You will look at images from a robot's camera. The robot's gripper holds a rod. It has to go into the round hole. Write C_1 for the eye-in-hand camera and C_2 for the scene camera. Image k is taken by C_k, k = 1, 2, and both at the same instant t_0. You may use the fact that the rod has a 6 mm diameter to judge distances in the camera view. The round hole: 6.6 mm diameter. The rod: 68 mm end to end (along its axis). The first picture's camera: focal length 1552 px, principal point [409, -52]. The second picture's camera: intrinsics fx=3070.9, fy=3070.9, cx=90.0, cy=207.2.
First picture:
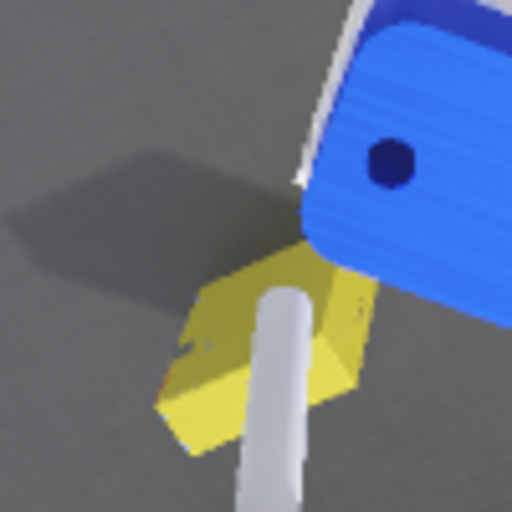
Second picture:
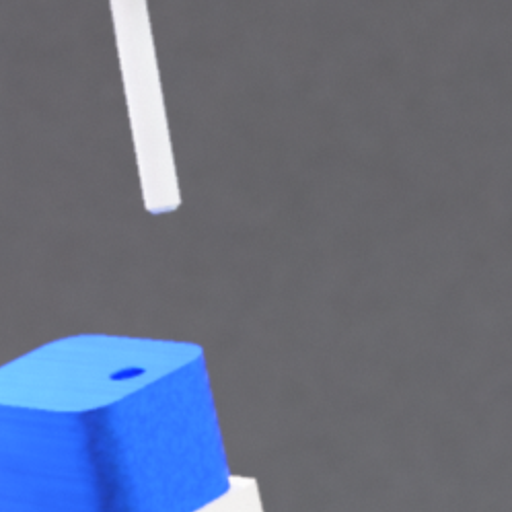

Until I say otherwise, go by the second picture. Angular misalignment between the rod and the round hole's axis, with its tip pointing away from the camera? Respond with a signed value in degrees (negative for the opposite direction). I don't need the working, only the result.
-11
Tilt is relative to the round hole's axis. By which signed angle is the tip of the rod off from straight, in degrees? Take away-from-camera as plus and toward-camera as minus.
-11°
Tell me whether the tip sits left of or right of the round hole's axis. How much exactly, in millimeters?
right, 13.0 mm
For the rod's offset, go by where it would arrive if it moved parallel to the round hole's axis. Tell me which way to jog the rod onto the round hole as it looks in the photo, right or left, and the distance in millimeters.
Left, 13.0 millimeters
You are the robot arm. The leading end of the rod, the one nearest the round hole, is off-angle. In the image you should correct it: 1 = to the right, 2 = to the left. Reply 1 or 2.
1
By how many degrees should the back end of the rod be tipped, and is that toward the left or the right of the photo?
3°, toward the left.
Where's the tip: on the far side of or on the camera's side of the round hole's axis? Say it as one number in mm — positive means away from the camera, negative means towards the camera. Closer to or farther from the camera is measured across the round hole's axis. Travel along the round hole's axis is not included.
1.7
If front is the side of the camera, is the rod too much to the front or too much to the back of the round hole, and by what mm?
Too much to the back, 1.7 mm.
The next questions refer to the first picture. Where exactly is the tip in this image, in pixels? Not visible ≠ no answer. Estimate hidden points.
[285, 304]
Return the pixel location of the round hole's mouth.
[390, 164]
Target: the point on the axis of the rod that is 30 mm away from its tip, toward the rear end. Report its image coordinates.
[269, 488]
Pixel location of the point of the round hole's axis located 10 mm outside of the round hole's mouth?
[387, 189]
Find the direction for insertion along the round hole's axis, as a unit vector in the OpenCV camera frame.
[0.02, -0.17, 0.99]
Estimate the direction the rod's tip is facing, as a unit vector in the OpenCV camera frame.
[-0.03, -0.36, 0.93]
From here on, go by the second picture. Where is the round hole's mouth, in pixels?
[127, 373]
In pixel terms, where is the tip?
[164, 210]
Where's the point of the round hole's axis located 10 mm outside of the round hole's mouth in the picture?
[116, 321]
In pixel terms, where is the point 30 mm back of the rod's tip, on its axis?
[135, 47]
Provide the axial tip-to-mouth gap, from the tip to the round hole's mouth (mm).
28.0 mm
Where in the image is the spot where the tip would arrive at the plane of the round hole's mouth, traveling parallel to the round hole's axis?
[196, 355]
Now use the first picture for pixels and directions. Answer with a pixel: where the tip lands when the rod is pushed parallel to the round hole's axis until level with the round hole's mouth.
[307, 218]
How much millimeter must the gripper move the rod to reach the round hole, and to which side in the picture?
9.2 mm to the right
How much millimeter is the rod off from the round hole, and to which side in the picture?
9.2 mm to the left
